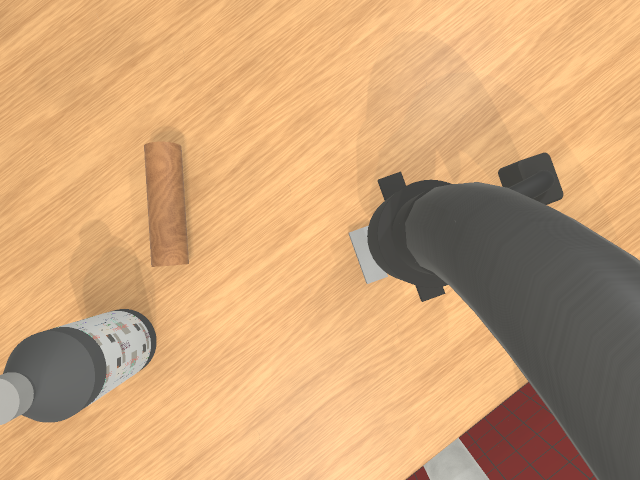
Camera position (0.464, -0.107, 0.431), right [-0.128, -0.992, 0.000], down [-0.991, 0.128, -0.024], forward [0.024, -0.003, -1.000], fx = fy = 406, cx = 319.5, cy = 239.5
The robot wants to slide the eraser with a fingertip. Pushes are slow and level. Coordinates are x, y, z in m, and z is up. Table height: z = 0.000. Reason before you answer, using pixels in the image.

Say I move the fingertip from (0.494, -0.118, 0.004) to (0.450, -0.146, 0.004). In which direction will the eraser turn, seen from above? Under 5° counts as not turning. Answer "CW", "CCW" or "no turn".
Center of mass: (367, 254)
Path: (325, 220) to (358, 259)
Looking along the push, its line passes 0.011 m right of the center of mass.
The fingertip meets that side 69° from head-on, so it slides along it, and the force ends up near the center of mass.
Answer: no turn
